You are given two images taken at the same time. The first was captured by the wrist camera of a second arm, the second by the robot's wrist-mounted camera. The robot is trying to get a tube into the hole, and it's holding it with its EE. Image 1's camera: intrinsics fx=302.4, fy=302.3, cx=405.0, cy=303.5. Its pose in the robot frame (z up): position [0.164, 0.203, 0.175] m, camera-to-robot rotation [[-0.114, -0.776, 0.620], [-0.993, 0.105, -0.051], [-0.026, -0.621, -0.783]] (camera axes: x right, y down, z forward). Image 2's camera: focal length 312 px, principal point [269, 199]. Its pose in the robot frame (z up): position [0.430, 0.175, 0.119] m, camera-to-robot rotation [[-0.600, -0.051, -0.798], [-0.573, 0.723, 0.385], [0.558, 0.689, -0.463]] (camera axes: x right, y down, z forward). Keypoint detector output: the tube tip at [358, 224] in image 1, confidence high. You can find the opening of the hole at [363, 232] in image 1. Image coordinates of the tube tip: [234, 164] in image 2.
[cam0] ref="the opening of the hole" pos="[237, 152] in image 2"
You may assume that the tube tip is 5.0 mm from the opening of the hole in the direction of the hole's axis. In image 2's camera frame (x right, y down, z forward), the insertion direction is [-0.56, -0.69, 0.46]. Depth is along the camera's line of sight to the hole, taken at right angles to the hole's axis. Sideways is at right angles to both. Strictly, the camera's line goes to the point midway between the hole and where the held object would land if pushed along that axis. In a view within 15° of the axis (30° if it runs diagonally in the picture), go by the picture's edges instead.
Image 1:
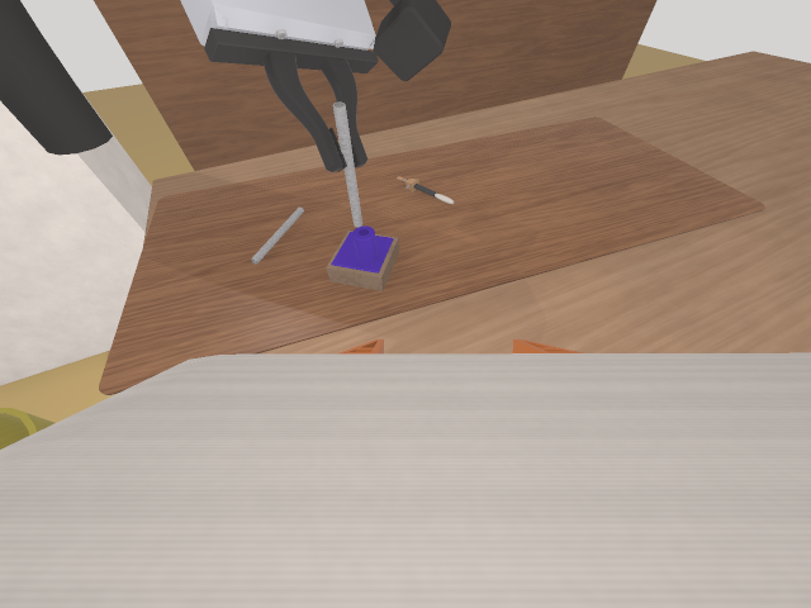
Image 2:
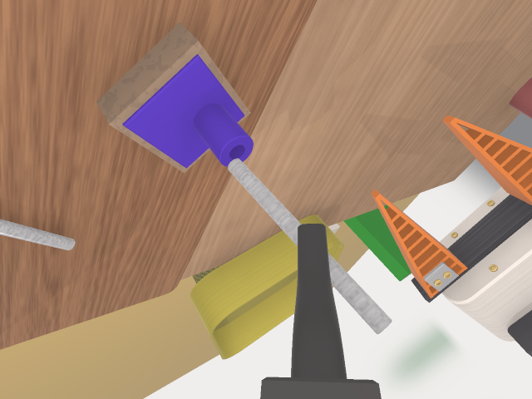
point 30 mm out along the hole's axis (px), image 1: [357, 193]
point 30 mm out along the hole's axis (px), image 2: [280, 204]
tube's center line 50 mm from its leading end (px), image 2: [323, 261]
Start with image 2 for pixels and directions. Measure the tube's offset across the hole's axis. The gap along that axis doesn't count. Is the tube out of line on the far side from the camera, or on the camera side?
On the camera side, 1.7 mm.
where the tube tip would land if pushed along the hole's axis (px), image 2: [227, 156]
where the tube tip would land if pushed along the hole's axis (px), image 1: [359, 229]
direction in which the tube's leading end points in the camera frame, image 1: [-0.01, 0.54, 0.84]
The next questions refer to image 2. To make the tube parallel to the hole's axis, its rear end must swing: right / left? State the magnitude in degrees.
left, 3.6°
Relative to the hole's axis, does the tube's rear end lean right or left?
right
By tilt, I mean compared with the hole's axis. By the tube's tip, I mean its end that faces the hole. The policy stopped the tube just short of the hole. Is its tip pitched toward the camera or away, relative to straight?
Its tip is pitched toward the camera.
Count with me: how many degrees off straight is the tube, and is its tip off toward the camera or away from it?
4.6 degrees, toward the camera.
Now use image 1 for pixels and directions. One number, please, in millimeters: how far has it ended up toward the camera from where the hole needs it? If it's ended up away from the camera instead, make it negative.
-3.5 mm
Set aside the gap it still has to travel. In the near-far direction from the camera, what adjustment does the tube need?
Move it nearer the camera.
